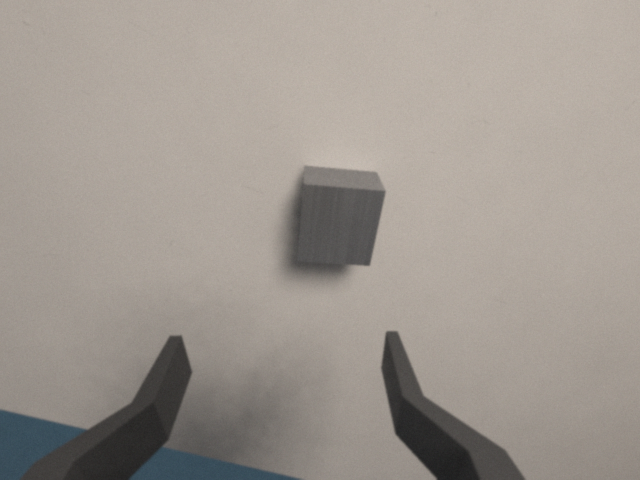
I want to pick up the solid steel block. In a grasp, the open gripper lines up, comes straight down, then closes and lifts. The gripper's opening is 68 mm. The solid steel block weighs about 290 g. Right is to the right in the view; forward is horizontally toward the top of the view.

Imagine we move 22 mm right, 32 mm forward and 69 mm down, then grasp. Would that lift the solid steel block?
Yes

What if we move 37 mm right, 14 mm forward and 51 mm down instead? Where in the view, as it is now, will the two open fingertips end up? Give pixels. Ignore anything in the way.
[298, 241] and [447, 239]

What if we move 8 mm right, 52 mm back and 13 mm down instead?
[235, 408] and [383, 405]

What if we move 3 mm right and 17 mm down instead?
[209, 319] and [384, 315]

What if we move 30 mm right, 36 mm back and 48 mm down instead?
[286, 327] and [416, 324]
